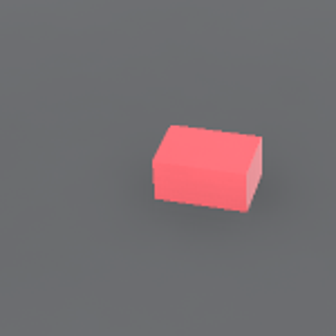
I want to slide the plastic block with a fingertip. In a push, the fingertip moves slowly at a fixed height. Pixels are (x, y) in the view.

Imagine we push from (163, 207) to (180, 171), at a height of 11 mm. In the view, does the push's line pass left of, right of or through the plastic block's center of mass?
Left of it

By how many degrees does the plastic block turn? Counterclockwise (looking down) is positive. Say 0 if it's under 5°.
-26
